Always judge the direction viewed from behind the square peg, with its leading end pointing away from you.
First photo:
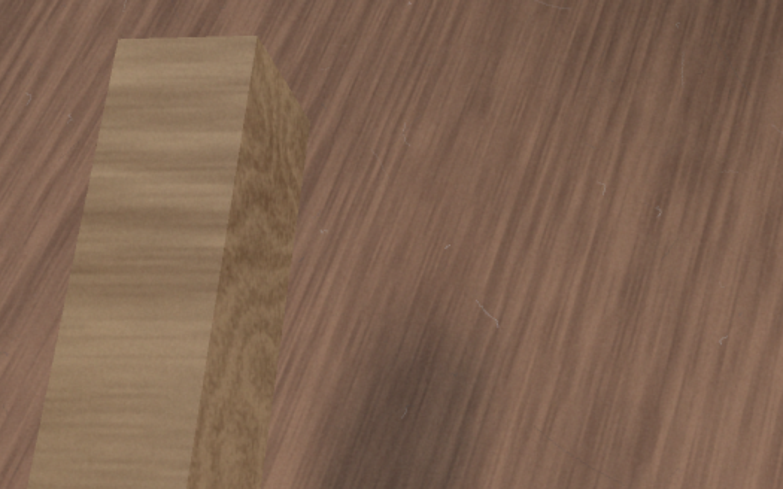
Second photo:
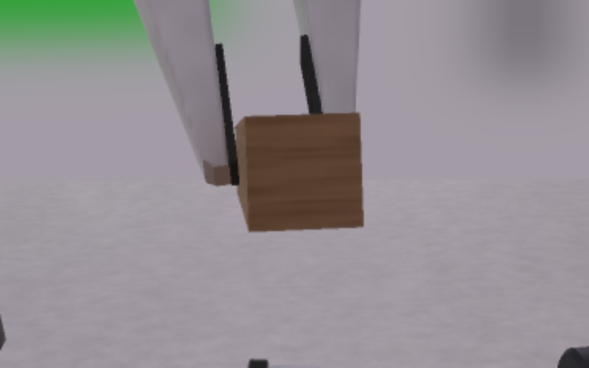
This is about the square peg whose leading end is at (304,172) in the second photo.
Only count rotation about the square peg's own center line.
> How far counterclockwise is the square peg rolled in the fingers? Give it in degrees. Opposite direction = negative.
4

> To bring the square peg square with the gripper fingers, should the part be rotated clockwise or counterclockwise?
Clockwise
